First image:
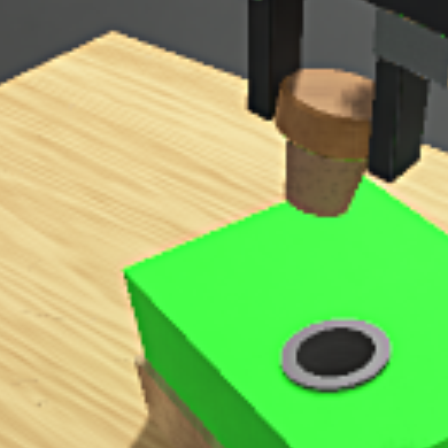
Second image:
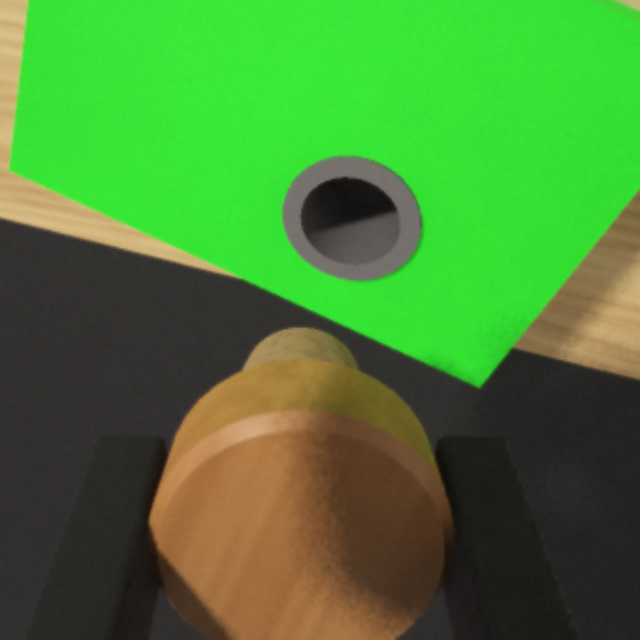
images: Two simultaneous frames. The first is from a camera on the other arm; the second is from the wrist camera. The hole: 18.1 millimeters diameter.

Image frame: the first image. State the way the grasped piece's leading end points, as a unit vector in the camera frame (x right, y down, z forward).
[-0.21, 0.82, 0.54]
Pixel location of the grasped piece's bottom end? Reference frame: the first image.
[317, 200]
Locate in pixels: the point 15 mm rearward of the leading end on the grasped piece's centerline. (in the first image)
[332, 136]
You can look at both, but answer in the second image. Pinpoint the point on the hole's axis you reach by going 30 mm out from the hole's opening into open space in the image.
[315, 333]
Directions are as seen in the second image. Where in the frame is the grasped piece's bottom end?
[301, 380]
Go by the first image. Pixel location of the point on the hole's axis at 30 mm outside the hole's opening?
[318, 240]
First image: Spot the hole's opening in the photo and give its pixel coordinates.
[335, 351]
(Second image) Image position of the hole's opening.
[349, 222]
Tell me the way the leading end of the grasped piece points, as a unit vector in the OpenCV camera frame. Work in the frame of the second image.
[0.00, -0.23, 0.97]
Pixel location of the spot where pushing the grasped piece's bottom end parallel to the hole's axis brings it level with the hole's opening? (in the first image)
[339, 350]
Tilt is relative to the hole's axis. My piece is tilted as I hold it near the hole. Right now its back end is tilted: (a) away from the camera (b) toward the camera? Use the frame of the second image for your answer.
b
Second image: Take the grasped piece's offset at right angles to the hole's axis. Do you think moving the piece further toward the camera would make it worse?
Yes
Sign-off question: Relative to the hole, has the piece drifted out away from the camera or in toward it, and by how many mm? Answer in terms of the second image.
In toward the camera, 1.0 mm
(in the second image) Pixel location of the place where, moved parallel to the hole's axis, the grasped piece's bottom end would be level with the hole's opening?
[351, 218]
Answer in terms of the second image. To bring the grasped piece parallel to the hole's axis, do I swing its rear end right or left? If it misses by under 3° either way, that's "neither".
left
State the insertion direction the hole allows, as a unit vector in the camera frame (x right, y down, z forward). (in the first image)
[0.12, 0.80, 0.59]
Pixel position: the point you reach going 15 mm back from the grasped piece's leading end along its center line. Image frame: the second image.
[301, 469]
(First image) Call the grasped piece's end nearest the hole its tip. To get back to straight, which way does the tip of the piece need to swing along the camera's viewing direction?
Away from the camera
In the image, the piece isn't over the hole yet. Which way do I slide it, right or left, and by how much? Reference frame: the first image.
Left, 0.9 mm
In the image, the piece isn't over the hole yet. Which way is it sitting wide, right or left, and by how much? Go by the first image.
Right, 0.9 mm
